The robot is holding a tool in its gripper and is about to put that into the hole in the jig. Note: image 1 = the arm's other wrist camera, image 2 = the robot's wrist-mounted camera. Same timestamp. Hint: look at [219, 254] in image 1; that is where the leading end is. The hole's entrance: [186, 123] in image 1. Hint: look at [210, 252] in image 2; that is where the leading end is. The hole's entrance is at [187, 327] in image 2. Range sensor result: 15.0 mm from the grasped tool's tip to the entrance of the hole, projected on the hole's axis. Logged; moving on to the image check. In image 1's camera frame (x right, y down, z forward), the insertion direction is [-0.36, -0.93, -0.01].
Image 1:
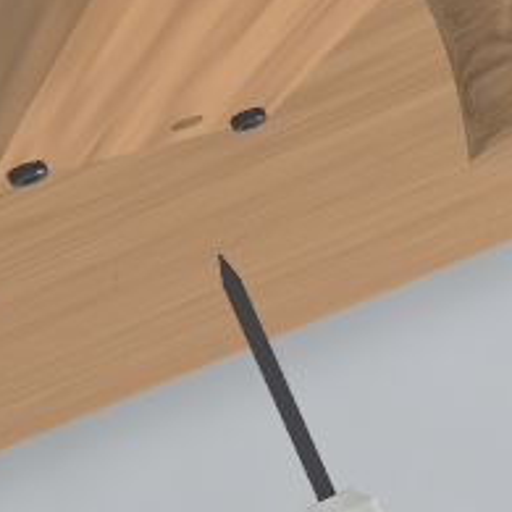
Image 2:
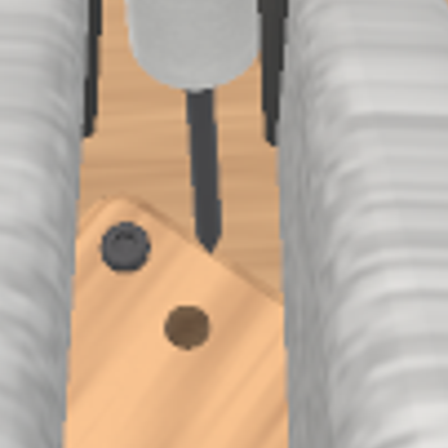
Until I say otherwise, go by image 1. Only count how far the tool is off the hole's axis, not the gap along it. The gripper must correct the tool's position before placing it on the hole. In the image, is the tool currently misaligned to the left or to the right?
To the left

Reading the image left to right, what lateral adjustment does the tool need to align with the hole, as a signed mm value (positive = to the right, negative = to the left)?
+2 mm

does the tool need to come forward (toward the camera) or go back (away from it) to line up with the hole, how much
back, 1 mm

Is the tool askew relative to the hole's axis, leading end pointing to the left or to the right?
left

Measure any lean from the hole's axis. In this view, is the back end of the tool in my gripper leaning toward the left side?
No

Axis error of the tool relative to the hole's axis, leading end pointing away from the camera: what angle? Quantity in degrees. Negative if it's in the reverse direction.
0
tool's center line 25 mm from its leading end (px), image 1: [311, 461]
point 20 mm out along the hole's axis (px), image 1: [252, 291]
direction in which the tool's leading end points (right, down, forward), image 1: [-0.41, -0.91, -0.01]
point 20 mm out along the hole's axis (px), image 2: [189, 207]
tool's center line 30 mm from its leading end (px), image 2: [196, 42]
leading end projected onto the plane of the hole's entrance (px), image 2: [207, 340]
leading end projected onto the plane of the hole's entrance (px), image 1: [169, 127]

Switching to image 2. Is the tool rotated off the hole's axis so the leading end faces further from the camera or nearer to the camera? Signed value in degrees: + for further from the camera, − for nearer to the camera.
0
